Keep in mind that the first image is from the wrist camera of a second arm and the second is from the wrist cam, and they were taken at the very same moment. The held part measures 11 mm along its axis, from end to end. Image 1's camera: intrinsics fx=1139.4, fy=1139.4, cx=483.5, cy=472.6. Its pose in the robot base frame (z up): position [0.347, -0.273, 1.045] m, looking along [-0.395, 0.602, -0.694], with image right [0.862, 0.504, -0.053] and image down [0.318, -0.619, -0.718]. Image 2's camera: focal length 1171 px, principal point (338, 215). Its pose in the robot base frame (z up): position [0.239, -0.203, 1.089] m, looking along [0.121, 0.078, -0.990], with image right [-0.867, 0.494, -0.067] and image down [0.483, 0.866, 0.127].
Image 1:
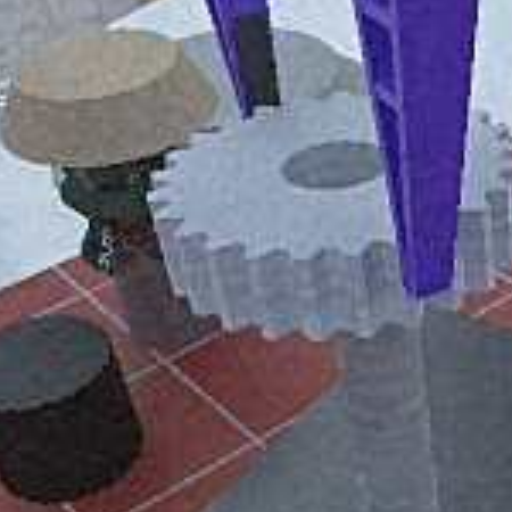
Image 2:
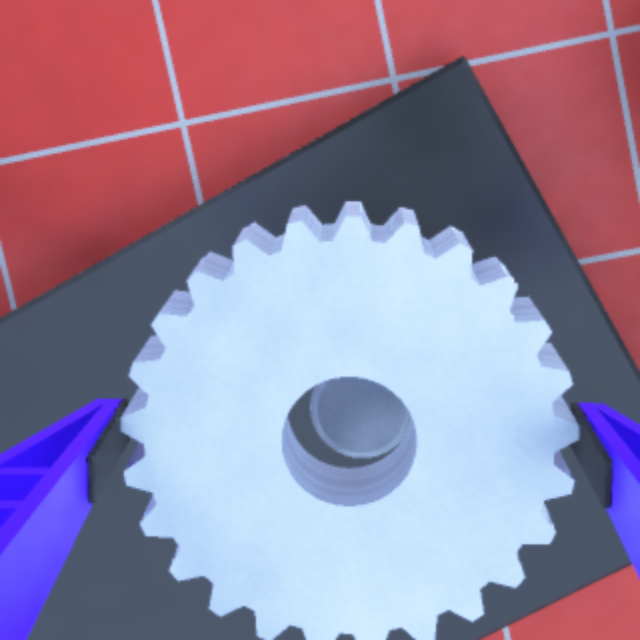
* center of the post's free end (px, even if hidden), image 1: (367, 279)
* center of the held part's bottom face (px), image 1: (347, 241)
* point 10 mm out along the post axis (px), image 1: (358, 214)
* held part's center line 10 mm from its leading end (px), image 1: (336, 170)
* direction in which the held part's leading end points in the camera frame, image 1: [0.06, 0.76, 0.65]
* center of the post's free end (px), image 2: (361, 410)
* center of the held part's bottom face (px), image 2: (349, 408)
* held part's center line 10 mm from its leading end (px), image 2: (349, 439)
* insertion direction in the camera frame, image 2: [0.07, -0.13, 0.99]
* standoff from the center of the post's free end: 7.4 mm
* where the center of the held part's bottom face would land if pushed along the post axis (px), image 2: (353, 390)
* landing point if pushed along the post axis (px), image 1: (354, 288)
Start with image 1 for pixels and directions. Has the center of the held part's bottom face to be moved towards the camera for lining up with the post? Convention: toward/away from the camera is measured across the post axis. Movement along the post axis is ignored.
no
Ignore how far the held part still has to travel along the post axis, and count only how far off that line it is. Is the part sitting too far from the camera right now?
No
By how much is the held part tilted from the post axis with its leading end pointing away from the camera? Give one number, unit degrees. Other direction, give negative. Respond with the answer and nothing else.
-3
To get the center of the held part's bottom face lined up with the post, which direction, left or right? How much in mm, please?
right, 1.9 mm
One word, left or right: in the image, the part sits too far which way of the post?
left
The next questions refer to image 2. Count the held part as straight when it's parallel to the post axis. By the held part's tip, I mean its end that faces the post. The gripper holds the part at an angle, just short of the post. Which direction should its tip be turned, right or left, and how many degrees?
Right, 3 degrees
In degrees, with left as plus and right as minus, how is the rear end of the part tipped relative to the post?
-3°
